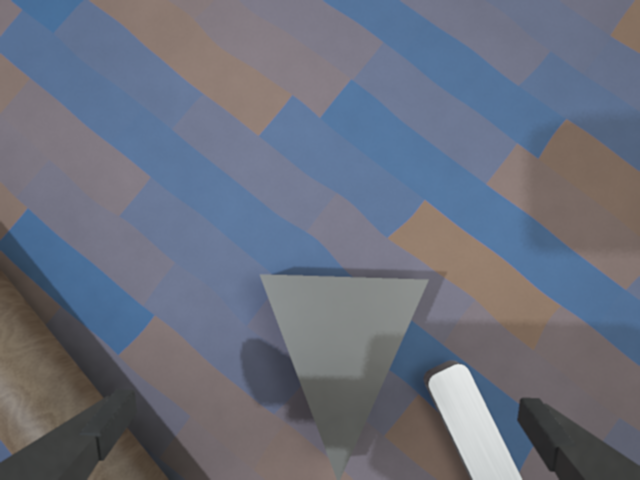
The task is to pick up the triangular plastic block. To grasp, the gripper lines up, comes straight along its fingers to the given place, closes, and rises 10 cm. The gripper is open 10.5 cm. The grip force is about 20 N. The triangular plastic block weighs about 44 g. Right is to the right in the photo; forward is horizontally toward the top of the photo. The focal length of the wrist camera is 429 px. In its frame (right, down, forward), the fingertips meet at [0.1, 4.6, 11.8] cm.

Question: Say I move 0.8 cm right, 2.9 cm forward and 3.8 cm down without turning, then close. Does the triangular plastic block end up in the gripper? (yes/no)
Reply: yes
